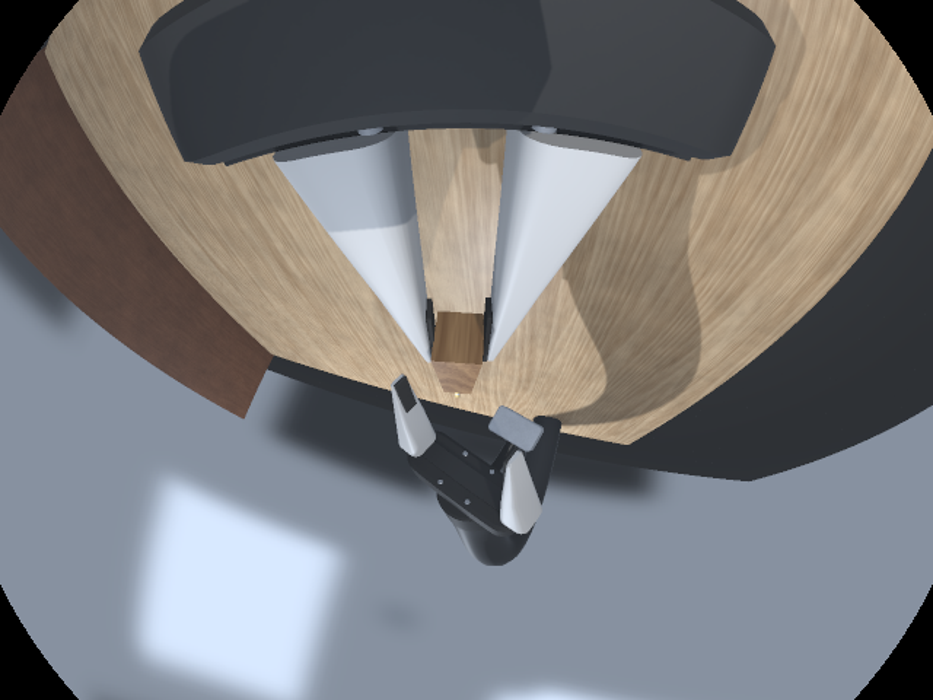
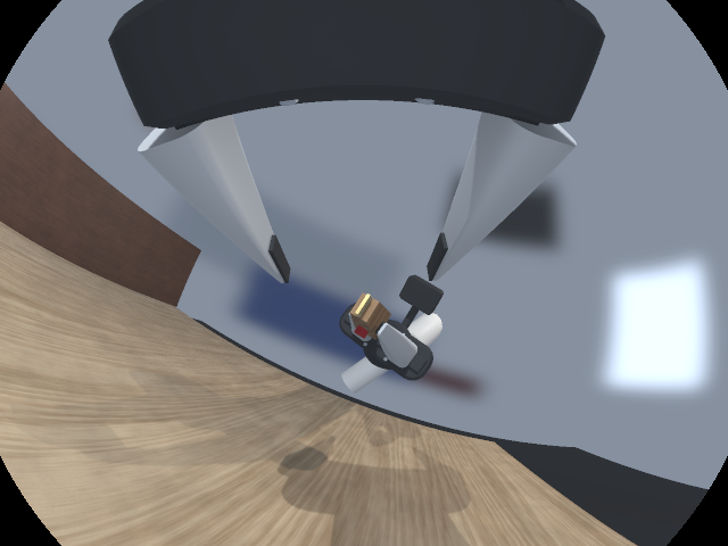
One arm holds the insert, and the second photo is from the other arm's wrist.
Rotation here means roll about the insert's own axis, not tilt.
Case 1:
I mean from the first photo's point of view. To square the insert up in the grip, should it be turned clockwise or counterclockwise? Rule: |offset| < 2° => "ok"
counterclockwise
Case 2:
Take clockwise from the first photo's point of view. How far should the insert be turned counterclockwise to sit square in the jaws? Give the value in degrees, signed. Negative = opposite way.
5
